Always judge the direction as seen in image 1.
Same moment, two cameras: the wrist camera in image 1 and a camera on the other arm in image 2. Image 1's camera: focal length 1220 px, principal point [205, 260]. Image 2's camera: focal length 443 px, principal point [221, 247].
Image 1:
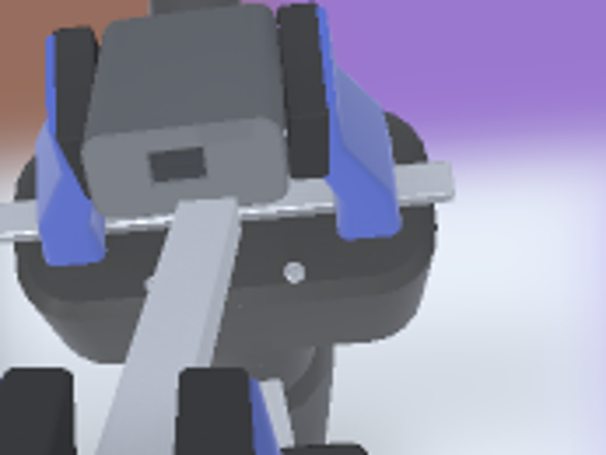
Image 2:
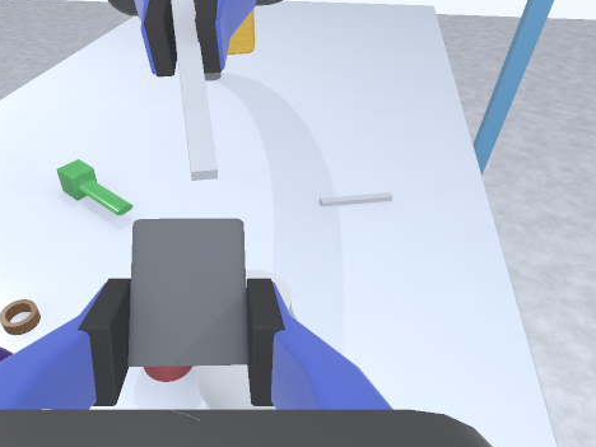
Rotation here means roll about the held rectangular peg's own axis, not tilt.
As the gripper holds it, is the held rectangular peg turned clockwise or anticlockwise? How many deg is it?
Anticlockwise, 8°
